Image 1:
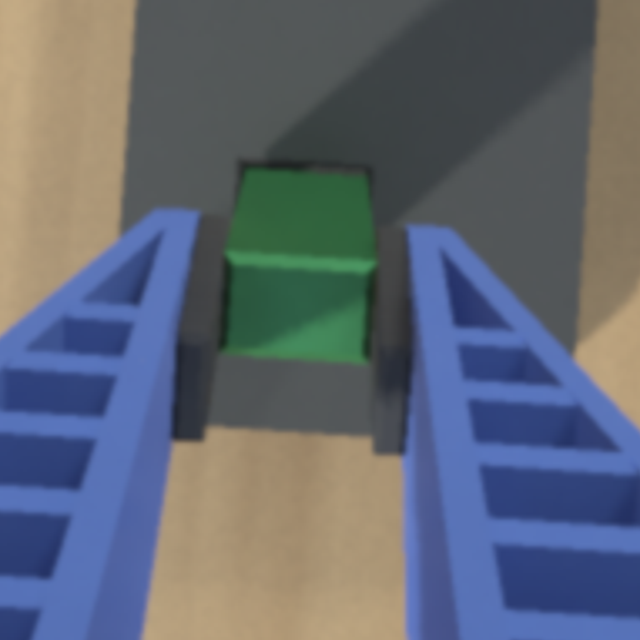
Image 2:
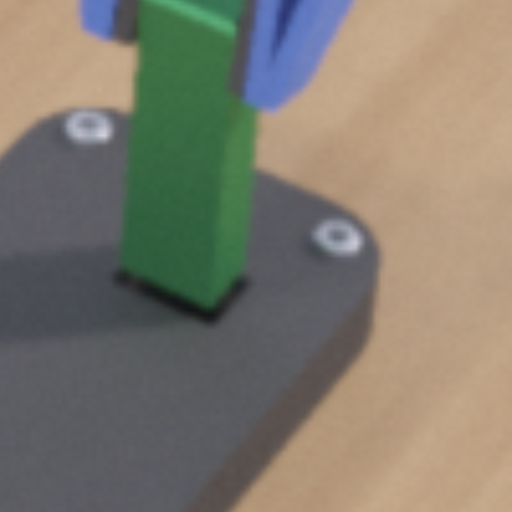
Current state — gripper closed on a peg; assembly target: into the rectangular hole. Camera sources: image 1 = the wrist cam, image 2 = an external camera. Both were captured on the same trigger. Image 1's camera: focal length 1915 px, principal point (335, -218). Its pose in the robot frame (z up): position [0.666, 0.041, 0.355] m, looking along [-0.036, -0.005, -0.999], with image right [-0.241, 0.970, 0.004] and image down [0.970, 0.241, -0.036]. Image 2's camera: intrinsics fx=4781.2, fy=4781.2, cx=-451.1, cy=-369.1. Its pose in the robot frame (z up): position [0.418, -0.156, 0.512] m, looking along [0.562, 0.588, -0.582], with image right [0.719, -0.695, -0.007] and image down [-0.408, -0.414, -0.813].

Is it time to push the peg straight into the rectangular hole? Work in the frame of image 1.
Yes. It's lined up and straight, so guide it straight in.
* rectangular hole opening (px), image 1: (302, 209)
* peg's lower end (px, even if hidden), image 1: (304, 211)
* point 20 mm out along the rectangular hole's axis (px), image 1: (298, 260)
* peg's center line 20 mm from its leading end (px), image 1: (300, 260)
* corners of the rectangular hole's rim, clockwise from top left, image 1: (242, 162), (367, 170), (362, 256), (236, 248)
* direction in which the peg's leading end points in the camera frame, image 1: [0.00, 0.04, 1.00]
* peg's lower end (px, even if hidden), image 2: (181, 271)
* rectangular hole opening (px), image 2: (182, 280)
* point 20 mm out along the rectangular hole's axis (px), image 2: (196, 124)
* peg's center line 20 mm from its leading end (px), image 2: (195, 116)
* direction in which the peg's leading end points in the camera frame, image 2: [0.01, 0.81, 0.59]
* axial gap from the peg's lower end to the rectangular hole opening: 1.1 mm
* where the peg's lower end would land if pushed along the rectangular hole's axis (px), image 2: (180, 280)
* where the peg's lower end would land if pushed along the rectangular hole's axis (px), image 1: (304, 208)
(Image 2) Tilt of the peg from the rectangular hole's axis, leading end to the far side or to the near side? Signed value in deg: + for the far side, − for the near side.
0
